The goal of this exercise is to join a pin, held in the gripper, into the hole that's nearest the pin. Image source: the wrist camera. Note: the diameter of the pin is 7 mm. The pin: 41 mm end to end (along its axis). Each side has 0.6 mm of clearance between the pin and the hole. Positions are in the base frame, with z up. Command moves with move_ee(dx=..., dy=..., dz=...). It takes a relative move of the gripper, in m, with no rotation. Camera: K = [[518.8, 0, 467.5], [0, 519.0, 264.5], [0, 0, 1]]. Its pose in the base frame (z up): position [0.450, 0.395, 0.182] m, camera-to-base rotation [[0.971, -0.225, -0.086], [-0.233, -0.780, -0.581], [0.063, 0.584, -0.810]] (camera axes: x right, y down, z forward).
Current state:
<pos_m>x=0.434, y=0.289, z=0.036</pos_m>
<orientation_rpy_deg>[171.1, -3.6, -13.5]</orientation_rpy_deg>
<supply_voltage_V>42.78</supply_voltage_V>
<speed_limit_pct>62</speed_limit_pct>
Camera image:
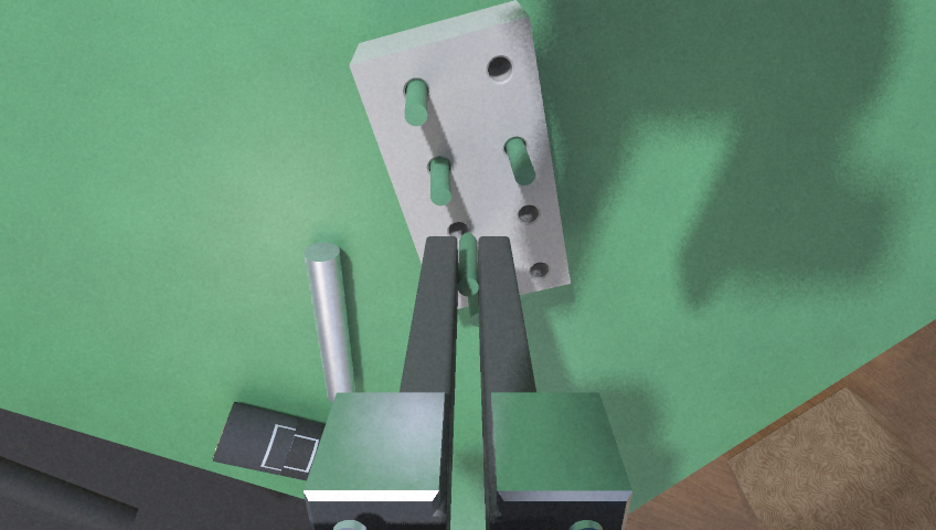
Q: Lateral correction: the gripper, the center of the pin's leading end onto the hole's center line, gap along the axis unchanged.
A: move_ee(dx=-0.003, dy=0.002, dz=0.000)
